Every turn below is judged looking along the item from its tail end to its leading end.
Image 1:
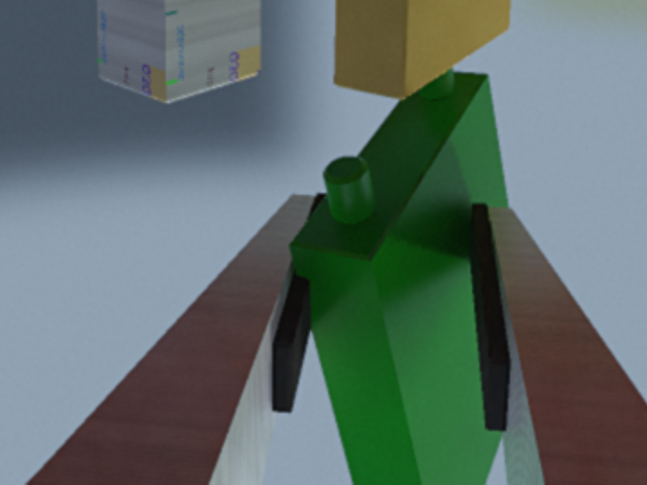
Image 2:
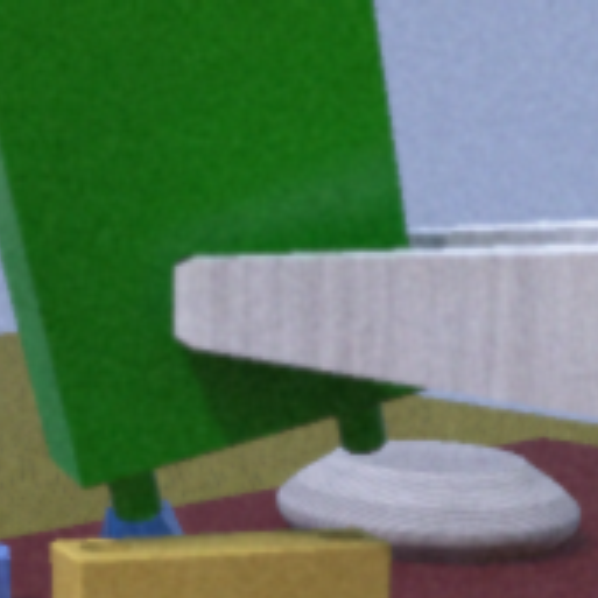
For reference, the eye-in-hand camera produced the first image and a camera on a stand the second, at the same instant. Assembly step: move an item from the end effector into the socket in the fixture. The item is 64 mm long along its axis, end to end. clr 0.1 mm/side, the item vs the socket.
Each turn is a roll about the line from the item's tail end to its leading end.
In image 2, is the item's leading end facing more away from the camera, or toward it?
Away
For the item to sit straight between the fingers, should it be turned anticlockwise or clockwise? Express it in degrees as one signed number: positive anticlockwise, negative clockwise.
-22
